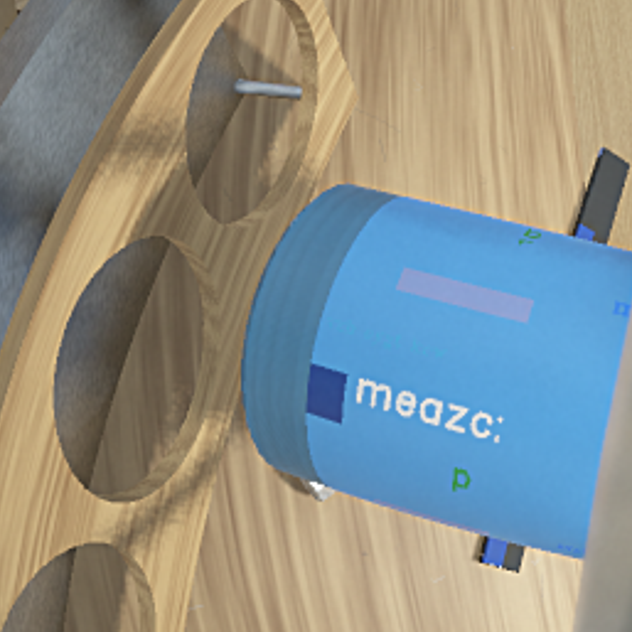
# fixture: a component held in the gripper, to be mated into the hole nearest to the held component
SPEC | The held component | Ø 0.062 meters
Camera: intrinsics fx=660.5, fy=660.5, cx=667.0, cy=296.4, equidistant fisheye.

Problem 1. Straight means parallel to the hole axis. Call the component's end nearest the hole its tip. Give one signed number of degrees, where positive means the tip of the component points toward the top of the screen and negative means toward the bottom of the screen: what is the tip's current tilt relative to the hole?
2

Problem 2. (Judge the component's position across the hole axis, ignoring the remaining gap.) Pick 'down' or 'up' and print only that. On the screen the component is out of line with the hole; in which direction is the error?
up

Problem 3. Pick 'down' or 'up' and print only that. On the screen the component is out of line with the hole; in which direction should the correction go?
down
